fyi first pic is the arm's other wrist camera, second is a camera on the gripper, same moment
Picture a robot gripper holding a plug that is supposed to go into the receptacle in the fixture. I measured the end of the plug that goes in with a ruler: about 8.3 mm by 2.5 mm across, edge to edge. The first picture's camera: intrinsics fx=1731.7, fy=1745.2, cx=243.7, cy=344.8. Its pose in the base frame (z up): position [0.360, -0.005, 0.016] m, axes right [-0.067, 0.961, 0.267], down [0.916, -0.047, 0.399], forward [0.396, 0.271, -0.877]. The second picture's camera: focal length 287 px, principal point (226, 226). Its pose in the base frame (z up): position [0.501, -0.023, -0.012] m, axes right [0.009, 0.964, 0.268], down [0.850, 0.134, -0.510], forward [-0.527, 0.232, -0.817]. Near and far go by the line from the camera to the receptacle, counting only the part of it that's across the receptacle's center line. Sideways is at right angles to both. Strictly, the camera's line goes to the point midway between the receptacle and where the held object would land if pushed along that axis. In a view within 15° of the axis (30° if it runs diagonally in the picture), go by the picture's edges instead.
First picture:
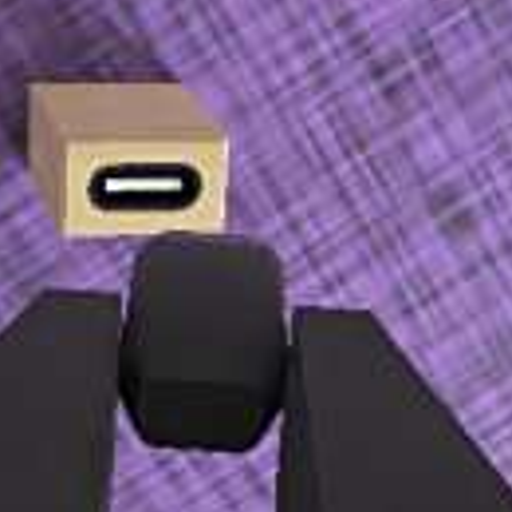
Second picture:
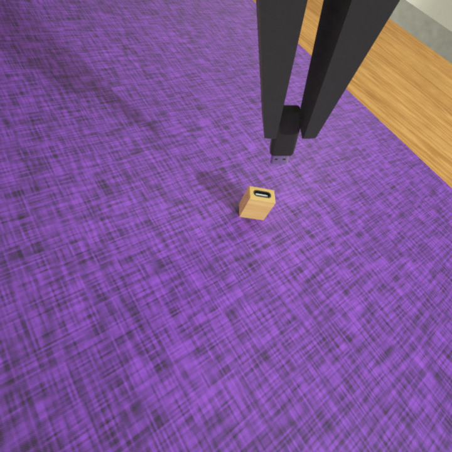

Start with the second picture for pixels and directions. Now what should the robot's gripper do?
Swing the plug's tail end 14 degrees right and 7 degrees away from the camera, pivoting on its tip. Move the plug 1.2 mm right and 2.3 mm toward the camera. Then push it straight in.

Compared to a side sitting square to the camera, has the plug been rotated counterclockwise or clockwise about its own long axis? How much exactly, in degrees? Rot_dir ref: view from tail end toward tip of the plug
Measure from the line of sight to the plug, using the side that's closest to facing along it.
counterclockwise, 14 degrees
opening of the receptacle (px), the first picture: (145, 187)
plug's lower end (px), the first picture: (209, 247)
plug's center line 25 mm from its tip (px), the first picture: (201, 388)
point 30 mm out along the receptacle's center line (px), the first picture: (237, 324)
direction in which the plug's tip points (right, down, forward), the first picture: [0.00, -0.40, 0.92]
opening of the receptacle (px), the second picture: (262, 194)
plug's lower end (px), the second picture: (278, 162)
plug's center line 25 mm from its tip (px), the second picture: (288, 117)
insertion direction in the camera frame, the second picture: [-0.27, 0.51, 0.82]
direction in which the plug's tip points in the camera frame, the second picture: [0.00, 0.53, 0.85]
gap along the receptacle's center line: 21.4 mm
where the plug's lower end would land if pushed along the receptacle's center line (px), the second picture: (262, 190)
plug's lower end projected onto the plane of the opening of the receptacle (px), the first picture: (146, 158)

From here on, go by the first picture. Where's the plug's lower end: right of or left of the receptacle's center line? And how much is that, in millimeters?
right, 0.2 mm

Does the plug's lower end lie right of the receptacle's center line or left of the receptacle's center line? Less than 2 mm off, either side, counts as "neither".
neither
